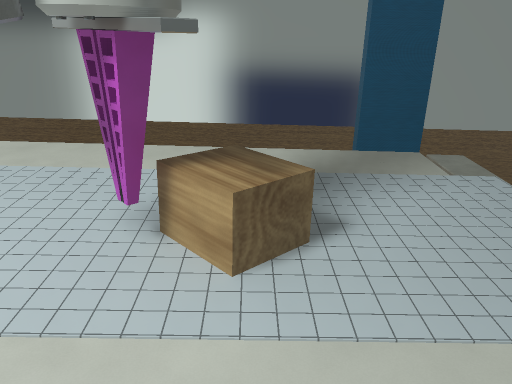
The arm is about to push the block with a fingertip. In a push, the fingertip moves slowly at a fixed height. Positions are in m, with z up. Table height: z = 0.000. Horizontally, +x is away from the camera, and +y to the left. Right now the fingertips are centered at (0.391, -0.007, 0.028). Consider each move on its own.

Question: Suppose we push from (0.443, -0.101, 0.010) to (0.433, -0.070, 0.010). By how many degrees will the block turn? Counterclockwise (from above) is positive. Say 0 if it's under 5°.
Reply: 13

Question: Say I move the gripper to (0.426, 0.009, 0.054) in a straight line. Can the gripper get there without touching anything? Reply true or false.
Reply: true

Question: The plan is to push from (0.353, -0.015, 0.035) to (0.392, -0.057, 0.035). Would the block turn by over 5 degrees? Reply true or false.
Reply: false
